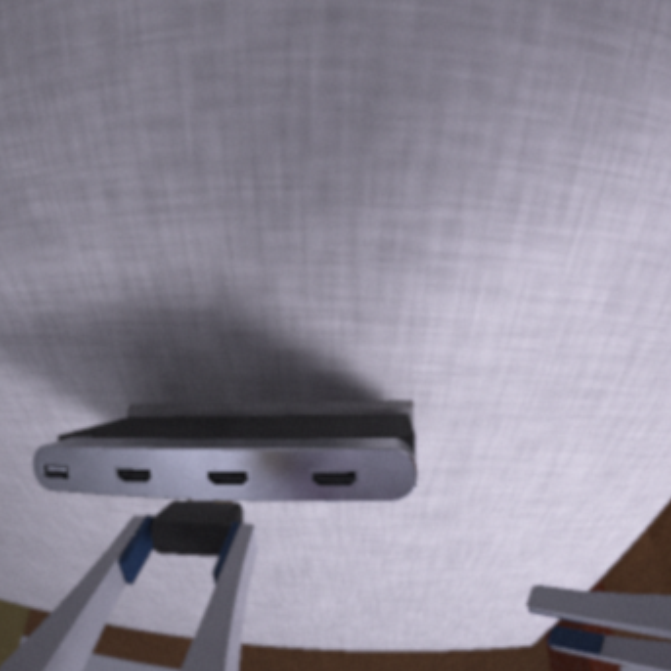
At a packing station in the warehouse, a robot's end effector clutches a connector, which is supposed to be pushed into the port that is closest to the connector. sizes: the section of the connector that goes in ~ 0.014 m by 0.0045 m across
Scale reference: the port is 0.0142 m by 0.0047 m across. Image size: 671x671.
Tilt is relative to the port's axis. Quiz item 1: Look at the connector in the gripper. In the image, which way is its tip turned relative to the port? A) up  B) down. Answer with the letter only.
B
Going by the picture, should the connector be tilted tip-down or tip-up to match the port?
tip-up
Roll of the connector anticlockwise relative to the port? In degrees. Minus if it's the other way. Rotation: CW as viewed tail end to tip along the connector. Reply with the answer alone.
-2
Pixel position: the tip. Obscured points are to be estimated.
[213, 508]
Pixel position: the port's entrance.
[227, 478]
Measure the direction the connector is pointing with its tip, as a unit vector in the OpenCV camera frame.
[-0.15, -0.03, 0.99]
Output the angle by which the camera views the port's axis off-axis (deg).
23°
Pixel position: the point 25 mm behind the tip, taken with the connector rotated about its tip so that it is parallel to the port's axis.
[178, 540]
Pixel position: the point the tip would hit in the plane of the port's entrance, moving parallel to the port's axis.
[242, 482]
